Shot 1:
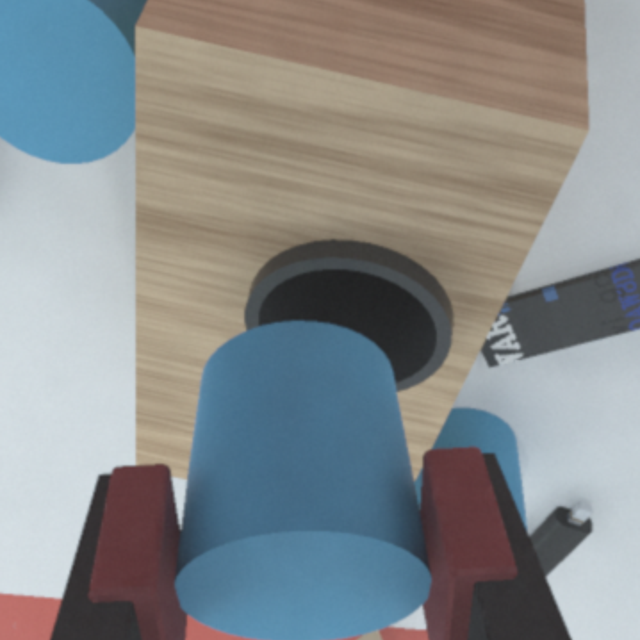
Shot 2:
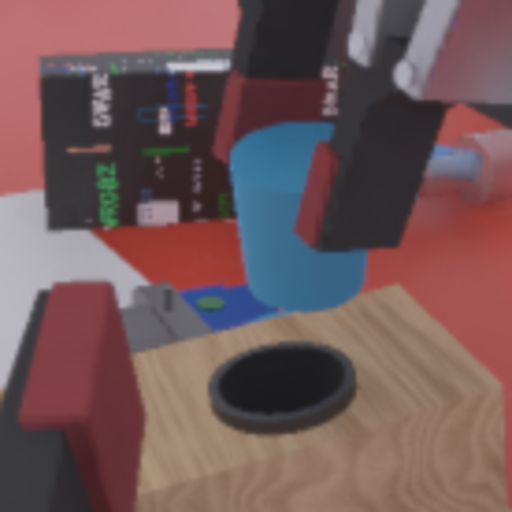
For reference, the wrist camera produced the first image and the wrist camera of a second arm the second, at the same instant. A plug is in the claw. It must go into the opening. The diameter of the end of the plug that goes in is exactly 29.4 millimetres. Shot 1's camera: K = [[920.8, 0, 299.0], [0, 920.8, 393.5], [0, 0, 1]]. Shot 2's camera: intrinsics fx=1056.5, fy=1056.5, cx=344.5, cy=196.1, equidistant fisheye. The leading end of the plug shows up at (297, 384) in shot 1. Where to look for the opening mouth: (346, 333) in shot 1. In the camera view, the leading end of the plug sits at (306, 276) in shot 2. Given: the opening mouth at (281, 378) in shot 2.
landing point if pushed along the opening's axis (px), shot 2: (316, 353)
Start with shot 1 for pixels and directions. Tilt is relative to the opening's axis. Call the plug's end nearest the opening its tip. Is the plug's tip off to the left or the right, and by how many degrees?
The left, 10.7°
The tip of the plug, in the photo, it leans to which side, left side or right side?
left
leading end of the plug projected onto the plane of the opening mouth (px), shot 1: (319, 280)
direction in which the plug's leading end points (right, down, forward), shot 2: [0.00, 0.86, 0.52]
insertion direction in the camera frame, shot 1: [0.16, -0.79, 0.59]
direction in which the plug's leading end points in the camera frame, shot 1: [-0.02, -0.80, 0.60]
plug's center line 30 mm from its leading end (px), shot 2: (302, 162)
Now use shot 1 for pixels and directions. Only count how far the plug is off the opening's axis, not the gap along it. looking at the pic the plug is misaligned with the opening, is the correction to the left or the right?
to the right
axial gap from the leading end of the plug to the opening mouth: 2.06 cm
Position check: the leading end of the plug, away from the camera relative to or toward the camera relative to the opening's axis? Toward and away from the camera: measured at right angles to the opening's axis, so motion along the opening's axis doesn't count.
toward
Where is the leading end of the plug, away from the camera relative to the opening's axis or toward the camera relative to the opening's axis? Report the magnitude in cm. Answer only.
toward, 1.13 cm
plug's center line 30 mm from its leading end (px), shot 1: (302, 578)
